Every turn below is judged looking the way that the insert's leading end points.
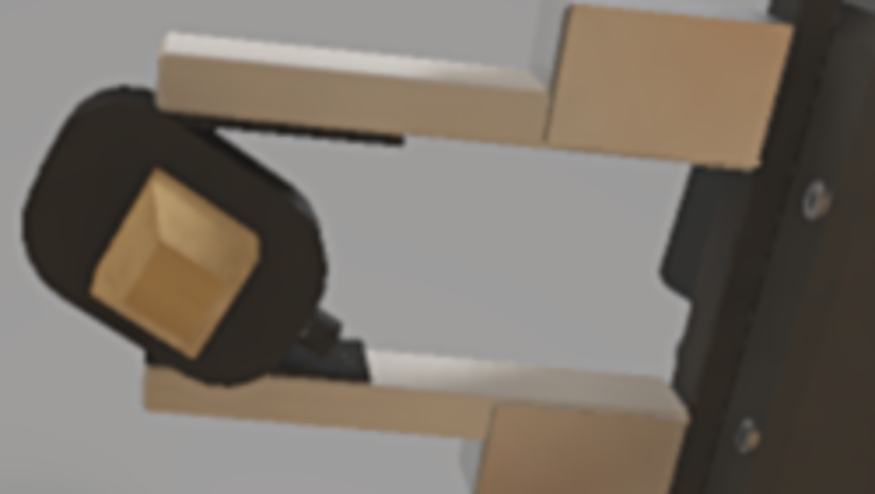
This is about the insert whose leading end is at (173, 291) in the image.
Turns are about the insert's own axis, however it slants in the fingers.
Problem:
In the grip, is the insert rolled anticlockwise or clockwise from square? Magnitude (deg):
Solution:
Anticlockwise, 28°

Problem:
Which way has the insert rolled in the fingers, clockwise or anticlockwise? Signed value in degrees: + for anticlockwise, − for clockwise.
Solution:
28
